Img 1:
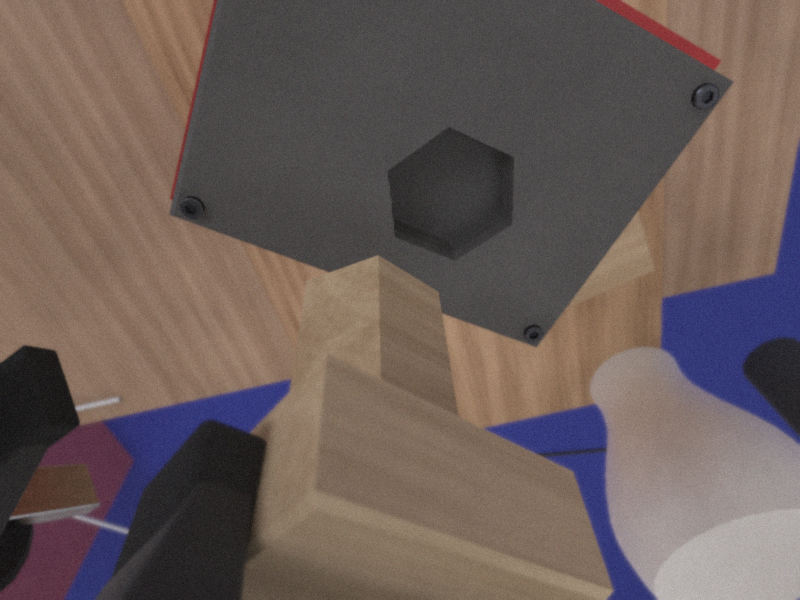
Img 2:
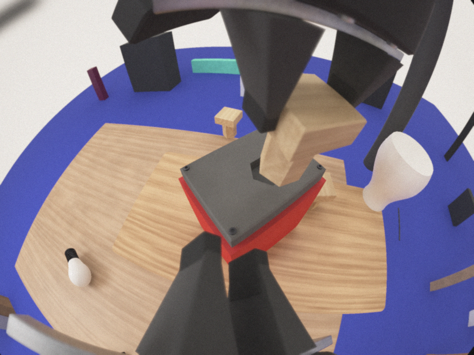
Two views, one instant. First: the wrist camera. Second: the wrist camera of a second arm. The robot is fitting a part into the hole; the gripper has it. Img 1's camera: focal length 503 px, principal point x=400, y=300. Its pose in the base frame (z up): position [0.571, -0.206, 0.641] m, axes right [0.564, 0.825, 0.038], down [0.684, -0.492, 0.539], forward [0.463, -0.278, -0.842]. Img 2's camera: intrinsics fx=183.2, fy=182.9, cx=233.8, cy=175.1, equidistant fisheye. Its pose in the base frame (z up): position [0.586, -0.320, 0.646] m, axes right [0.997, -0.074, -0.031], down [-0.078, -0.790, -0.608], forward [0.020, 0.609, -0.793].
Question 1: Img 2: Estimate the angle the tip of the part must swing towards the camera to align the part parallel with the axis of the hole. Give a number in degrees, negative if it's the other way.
1
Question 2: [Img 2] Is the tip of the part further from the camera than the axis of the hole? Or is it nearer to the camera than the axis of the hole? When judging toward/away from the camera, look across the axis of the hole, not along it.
nearer
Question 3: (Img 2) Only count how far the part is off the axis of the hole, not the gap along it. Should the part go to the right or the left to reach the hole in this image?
The left
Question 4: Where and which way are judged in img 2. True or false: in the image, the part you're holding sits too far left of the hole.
False
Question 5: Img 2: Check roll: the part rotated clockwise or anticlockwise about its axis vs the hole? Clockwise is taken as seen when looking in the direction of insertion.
clockwise
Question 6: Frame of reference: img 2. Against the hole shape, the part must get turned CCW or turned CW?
CCW
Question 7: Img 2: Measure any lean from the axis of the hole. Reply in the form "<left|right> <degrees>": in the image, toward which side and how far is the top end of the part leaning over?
right 8
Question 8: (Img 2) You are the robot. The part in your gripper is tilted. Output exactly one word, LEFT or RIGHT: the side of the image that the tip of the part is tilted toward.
LEFT
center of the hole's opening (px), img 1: x=452, y=198
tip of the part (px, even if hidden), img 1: x=369, y=310
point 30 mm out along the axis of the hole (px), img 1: x=470, y=252
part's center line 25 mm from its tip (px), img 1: x=369, y=403
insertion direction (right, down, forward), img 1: [-0.04, -0.54, 0.84]
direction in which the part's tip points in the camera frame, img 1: [-0.05, -0.65, 0.76]
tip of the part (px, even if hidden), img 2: x=279, y=168
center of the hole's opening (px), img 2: x=268, y=169
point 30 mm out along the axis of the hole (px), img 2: x=272, y=145
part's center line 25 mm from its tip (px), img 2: x=290, y=143
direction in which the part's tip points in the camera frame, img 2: [-0.09, 0.56, 0.83]
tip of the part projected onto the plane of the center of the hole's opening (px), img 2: x=272, y=192
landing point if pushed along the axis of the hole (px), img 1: x=371, y=245
